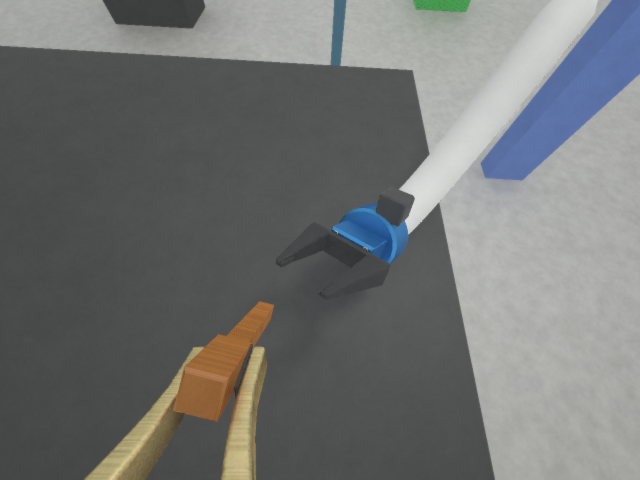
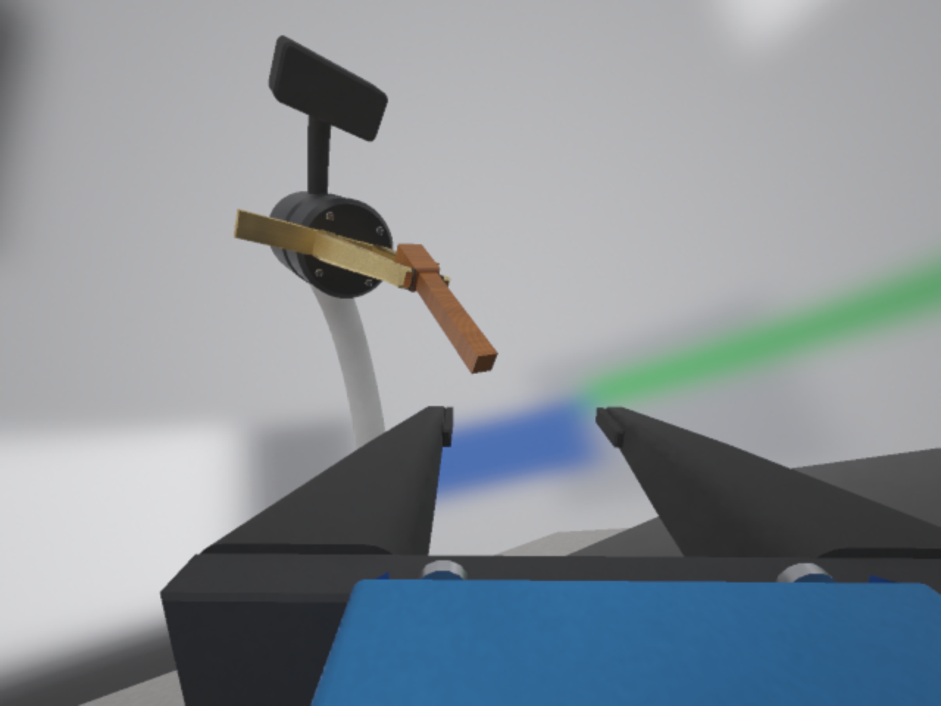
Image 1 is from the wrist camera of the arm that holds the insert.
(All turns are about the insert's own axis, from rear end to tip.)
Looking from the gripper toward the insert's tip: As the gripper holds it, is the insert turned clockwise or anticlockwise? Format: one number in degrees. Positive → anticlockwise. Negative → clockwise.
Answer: -14
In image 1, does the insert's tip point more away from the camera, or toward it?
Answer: away
